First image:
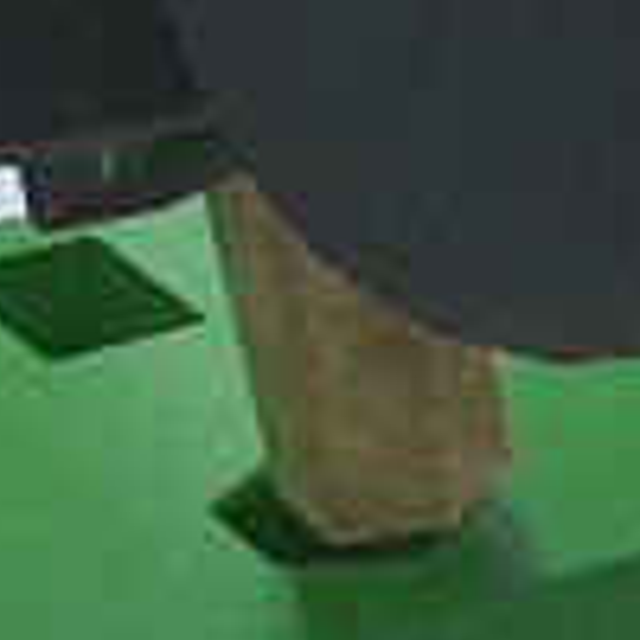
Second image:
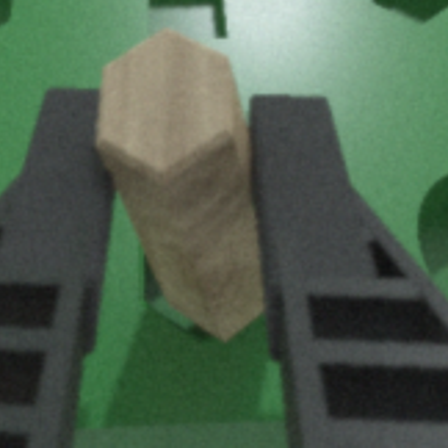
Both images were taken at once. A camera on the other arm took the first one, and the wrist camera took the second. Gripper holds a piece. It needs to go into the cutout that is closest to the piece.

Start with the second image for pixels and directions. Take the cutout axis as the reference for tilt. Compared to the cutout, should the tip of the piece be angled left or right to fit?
Left.
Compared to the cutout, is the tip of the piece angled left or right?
Right.
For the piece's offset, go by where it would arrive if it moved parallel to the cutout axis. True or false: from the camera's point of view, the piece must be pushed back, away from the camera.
True
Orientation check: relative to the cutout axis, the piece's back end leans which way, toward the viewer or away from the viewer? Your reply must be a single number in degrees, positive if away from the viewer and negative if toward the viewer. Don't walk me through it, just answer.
-2
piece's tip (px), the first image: [395, 484]
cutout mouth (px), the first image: [345, 504]
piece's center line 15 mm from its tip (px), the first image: [355, 296]
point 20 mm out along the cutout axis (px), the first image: [334, 233]
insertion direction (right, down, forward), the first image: [-0.02, 0.89, 0.46]
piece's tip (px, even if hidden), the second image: [222, 266]
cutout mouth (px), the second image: [199, 257]
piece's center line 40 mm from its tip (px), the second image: [167, 108]
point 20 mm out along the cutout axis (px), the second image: [202, 182]
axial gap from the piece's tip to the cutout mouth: 1.4 mm
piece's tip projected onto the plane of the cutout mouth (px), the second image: [222, 271]
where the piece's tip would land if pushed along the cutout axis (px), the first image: [395, 502]
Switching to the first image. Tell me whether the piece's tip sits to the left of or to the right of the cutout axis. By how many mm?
right, 3.4 mm
